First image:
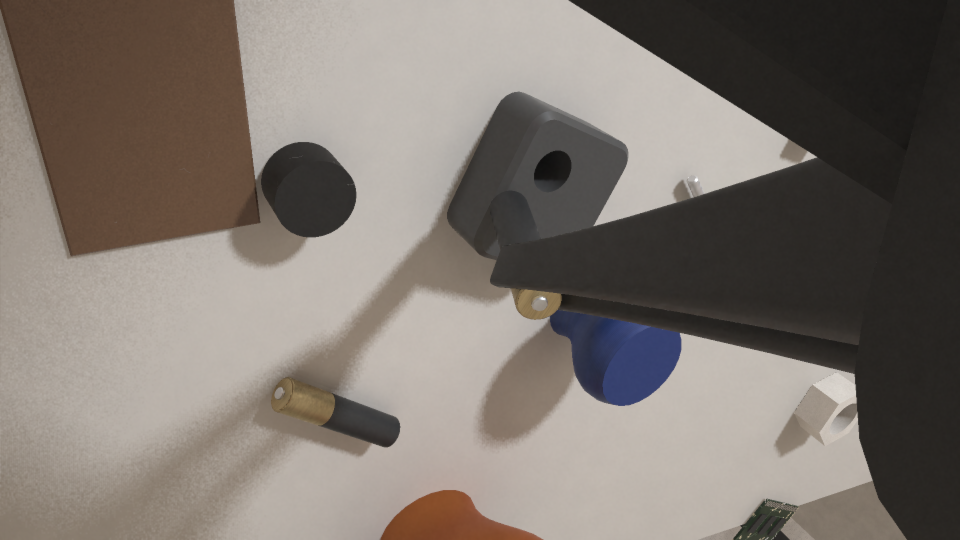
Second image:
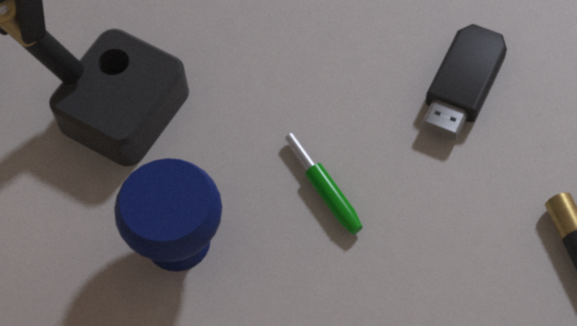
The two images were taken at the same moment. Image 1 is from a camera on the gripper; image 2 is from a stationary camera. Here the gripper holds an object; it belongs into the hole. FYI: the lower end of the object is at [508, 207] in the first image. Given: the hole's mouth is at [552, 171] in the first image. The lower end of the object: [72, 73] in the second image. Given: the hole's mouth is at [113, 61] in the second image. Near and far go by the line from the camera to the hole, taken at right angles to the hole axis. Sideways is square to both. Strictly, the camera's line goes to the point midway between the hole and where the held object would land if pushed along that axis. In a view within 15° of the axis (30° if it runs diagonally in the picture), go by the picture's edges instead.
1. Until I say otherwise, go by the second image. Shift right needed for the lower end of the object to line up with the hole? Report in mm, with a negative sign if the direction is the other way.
16.3
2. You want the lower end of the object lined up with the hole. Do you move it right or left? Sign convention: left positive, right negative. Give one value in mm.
-16.3
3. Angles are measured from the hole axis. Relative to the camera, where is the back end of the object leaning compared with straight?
Away from the camera
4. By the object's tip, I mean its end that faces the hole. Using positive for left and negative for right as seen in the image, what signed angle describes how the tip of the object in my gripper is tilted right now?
-20°
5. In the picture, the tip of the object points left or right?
right
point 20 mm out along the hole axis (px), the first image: [595, 201]
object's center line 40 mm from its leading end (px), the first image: [535, 291]
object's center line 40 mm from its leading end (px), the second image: [11, 17]
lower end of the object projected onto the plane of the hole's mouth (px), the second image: [73, 75]
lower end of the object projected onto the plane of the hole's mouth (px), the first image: [505, 204]
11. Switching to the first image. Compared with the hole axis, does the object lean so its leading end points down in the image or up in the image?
up
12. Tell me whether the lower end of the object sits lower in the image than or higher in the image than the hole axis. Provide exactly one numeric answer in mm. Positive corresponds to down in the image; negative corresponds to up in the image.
14.9
